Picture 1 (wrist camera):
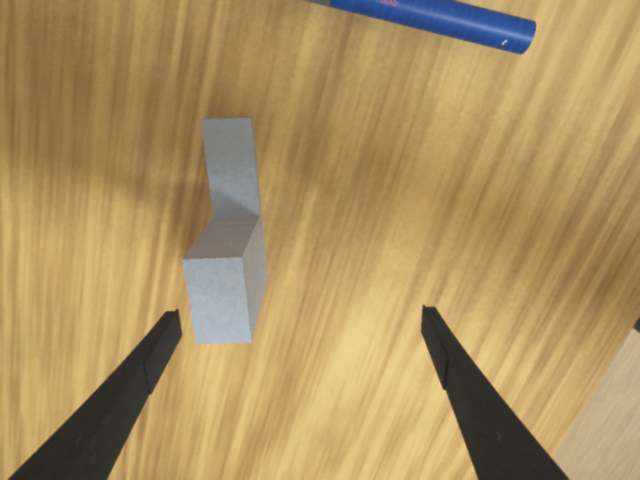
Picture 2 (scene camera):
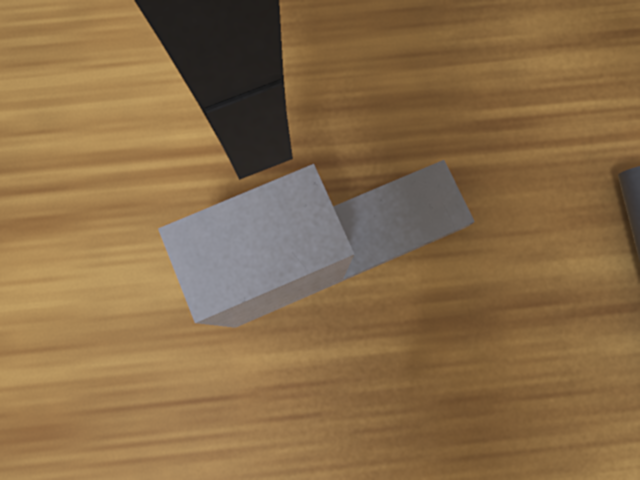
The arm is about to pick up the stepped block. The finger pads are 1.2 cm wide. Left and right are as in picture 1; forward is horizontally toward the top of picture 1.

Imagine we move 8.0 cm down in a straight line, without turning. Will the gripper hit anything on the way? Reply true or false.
true
